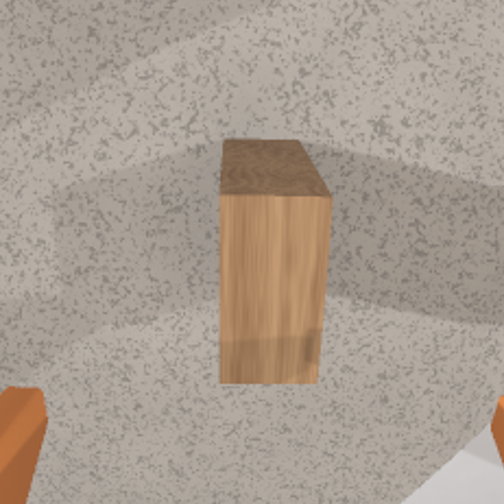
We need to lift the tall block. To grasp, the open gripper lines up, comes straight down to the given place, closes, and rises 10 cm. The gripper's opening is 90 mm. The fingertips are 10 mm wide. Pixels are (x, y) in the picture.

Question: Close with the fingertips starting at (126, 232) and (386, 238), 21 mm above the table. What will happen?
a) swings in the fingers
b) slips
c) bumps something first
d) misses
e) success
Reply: e
